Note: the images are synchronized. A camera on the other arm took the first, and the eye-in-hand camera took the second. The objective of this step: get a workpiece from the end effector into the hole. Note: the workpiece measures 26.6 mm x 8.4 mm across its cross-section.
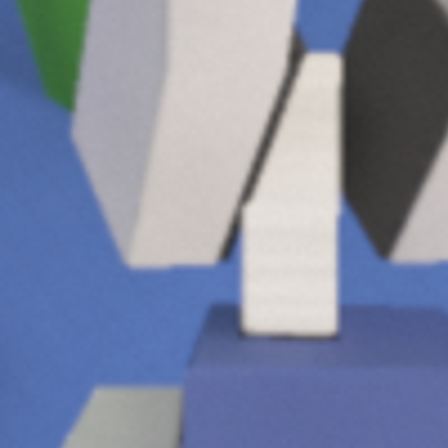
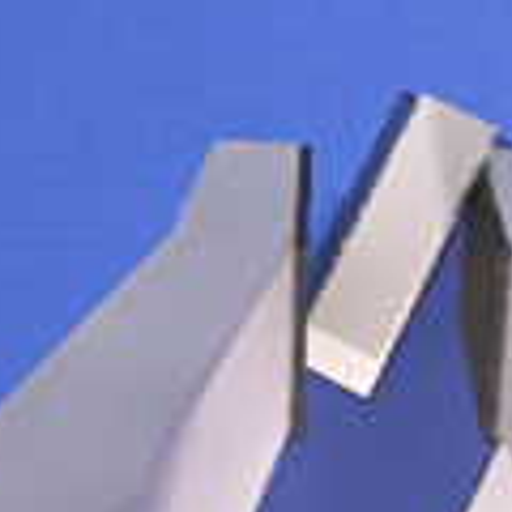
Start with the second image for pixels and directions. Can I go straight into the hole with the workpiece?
Yes. It's lined up and straight, so push it straight in.
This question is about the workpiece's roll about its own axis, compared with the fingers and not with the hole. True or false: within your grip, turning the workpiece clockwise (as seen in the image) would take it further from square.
True
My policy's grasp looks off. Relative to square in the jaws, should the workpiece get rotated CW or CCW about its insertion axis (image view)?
CCW
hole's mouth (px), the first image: x=286, y=323
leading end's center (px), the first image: x=286, y=320
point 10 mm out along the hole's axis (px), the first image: x=287, y=224
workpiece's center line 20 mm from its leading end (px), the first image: x=288, y=121
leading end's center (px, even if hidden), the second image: x=386, y=276
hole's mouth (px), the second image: x=387, y=275
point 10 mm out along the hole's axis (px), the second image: x=393, y=257
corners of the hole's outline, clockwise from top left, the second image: x=404, y=156, x=474, y=192, x=369, y=402, x=295, y=363
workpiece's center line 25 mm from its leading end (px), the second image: x=402, y=224
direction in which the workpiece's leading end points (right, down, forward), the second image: [-0.03, 0.34, 0.94]
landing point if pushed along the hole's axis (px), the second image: x=386, y=277
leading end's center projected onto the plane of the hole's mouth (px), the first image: x=286, y=323
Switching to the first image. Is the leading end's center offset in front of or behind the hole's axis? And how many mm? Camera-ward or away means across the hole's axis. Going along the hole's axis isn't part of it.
0 mm
